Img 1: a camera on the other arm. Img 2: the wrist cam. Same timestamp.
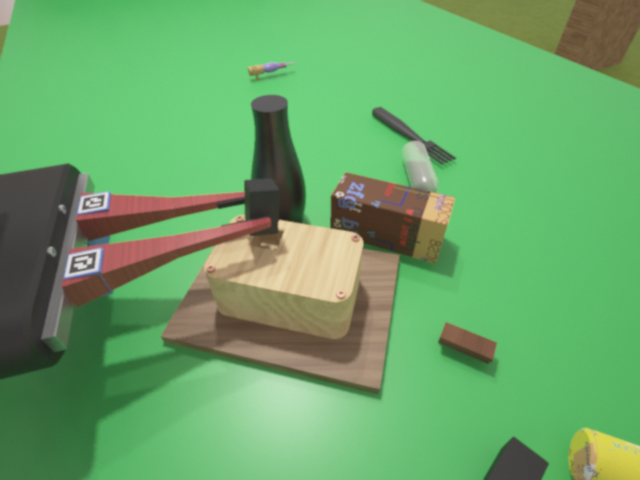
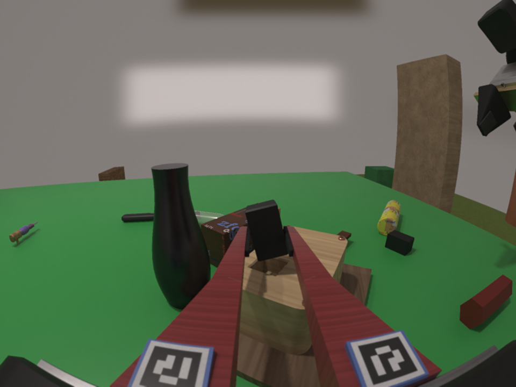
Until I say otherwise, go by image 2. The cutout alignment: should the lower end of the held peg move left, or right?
Left

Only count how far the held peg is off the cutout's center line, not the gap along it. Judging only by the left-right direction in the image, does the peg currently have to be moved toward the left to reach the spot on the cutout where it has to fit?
Yes

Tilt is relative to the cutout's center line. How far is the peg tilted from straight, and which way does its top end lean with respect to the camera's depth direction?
9 degrees, top end away from the camera

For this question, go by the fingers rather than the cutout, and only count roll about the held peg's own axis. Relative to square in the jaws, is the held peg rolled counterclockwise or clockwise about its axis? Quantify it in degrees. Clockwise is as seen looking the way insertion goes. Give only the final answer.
1° counterclockwise

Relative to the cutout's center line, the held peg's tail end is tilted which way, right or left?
Left

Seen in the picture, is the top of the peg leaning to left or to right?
left

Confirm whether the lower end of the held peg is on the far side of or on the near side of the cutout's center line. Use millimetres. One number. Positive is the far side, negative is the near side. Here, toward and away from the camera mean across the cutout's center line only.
-2.8

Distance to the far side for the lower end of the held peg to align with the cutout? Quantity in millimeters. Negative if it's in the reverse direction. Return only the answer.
2.8

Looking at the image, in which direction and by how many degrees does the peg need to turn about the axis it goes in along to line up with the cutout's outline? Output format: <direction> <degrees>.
clockwise 33

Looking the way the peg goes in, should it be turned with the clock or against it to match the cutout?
With it
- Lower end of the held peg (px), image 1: (261, 228)
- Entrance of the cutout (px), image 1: (266, 237)
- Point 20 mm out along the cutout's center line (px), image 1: (263, 213)
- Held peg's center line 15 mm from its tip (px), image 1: (261, 207)
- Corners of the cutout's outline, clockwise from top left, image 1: (258, 225), (284, 230), (275, 249), (249, 244)
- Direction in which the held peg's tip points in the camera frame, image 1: [-0.07, 0.87, 0.49]
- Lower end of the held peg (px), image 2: (272, 253)
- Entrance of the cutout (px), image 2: (269, 264)
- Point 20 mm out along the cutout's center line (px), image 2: (269, 235)
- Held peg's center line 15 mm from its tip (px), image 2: (266, 229)
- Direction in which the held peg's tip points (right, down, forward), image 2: [0.24, 0.97, 0.09]
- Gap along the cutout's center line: 9.5 mm
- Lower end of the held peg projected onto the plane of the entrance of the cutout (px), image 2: (271, 266)
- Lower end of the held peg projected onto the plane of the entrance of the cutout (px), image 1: (263, 239)
